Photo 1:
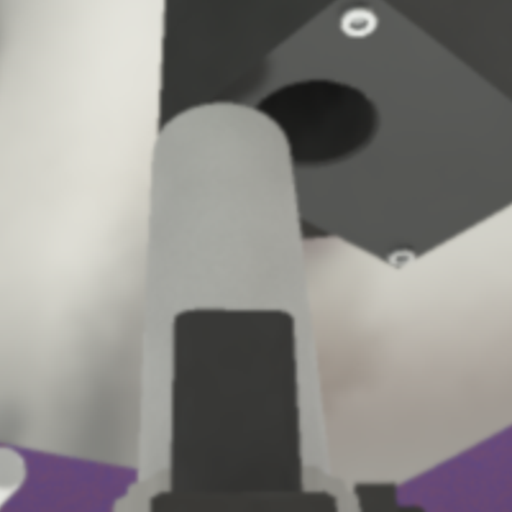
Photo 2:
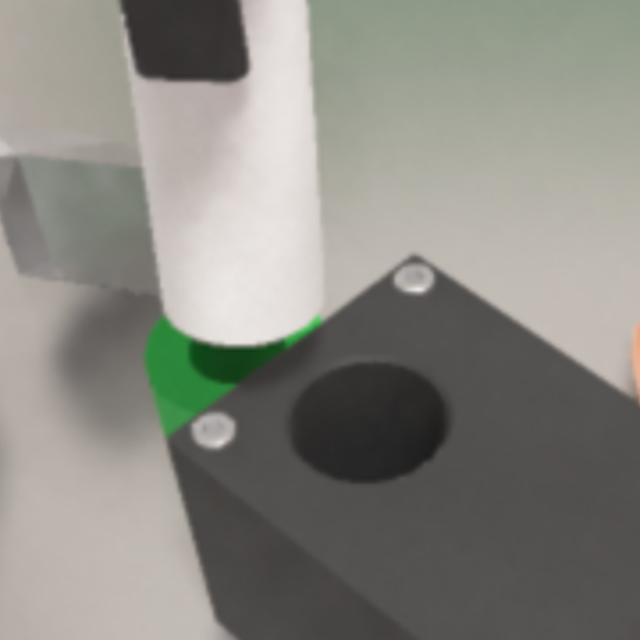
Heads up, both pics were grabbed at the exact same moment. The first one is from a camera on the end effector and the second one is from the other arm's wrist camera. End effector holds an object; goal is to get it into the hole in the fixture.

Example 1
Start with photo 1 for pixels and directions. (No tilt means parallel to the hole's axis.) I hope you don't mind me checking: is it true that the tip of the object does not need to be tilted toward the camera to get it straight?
No
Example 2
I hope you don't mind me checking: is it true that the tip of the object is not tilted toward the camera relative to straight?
Yes
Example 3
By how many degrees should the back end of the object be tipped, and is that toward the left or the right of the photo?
2°, toward the left.
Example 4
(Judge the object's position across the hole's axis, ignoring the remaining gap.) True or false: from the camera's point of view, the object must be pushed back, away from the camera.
True
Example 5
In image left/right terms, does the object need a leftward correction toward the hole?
No
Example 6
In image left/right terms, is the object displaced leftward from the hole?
Yes
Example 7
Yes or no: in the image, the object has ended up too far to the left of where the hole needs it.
Yes
